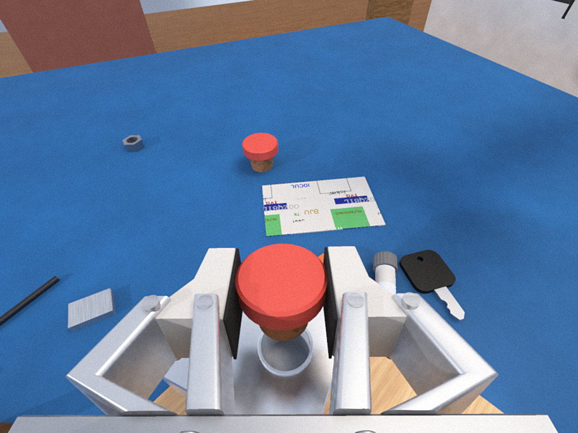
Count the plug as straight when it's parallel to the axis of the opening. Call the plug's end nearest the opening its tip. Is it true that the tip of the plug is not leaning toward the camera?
No
